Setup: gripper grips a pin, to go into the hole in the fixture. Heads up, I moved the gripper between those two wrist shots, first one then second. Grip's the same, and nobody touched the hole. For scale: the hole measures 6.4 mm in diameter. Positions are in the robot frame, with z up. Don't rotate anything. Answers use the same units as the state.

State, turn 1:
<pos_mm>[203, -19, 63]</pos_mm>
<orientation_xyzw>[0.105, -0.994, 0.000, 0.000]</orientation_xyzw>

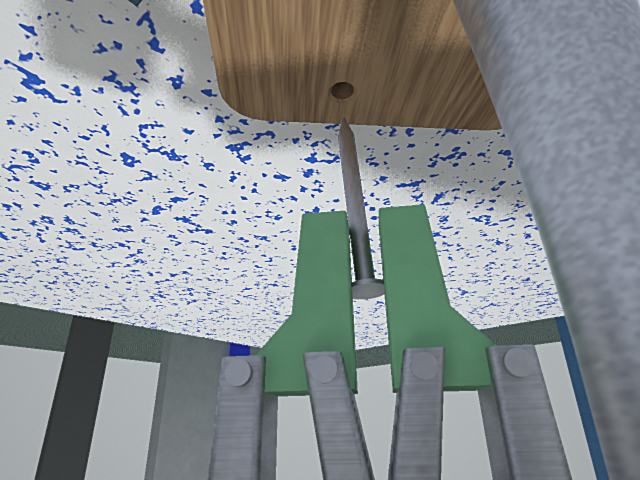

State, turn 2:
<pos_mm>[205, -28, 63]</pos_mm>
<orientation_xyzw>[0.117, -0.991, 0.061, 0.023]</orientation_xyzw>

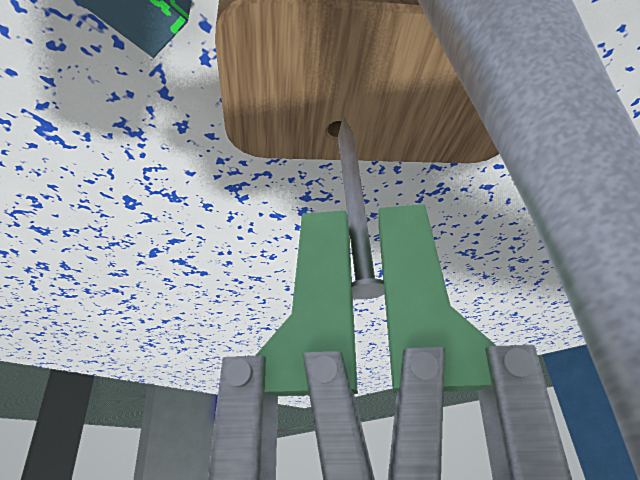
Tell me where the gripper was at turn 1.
[203, -19, 63]
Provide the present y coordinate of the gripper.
-28 mm
